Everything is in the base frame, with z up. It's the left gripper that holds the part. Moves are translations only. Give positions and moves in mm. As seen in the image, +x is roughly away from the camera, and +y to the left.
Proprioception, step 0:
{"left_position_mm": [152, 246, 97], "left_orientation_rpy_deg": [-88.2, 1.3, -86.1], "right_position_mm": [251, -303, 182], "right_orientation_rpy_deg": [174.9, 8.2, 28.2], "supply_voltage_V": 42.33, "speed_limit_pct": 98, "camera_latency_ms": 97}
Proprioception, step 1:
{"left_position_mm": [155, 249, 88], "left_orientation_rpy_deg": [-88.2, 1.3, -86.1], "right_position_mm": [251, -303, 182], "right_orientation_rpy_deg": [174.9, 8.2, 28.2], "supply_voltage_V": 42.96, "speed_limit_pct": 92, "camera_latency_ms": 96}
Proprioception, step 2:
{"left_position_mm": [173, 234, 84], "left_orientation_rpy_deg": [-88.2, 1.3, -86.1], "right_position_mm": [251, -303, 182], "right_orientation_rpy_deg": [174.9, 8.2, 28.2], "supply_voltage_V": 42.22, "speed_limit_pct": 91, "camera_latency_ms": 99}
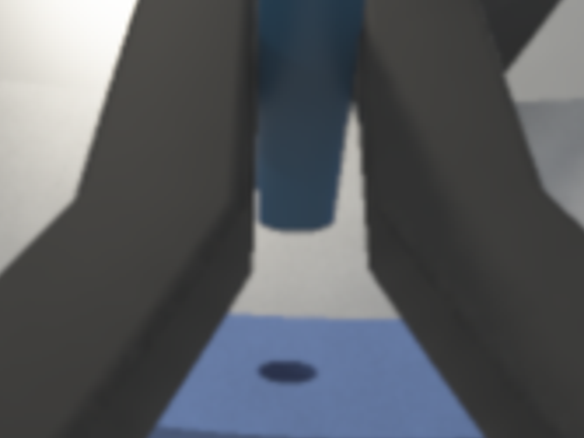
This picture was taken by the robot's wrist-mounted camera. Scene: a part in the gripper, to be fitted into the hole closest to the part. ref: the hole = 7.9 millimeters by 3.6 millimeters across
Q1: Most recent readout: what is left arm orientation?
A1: [-88.2, 1.3, -86.1]
